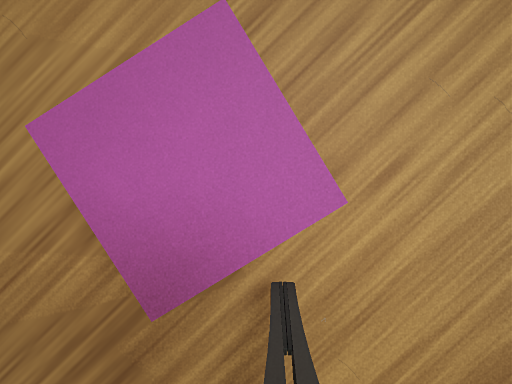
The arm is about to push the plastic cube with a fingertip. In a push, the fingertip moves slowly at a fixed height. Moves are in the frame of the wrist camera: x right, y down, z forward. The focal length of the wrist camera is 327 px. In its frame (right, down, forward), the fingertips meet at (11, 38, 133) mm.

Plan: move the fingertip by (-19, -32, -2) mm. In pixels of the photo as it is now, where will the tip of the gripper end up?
(234, 206)

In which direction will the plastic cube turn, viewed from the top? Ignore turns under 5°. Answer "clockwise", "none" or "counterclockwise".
none
